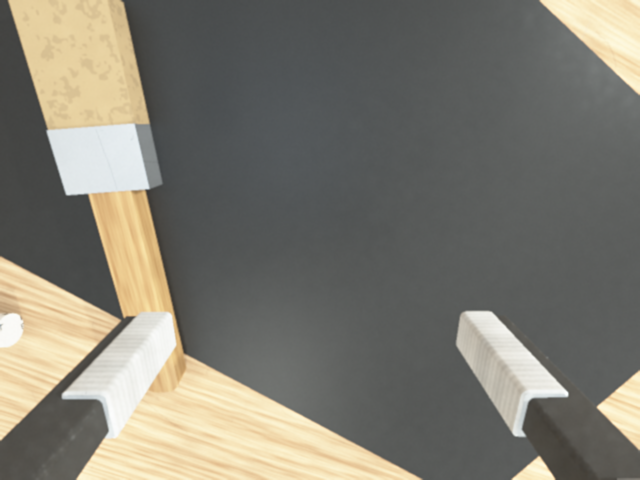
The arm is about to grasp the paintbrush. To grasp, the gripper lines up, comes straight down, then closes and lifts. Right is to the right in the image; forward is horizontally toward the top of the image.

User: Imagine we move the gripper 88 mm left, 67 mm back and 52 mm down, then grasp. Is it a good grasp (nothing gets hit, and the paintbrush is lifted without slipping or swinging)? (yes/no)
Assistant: yes

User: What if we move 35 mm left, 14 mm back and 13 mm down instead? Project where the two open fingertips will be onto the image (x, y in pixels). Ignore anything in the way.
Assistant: [99, 343] and [345, 342]

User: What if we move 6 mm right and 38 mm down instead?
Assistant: [224, 279] and [437, 279]

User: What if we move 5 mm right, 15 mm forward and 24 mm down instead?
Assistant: [209, 258] and [451, 258]

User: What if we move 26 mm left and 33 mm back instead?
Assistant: [112, 412] and [372, 411]

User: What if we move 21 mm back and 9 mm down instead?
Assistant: [191, 364] and [440, 363]
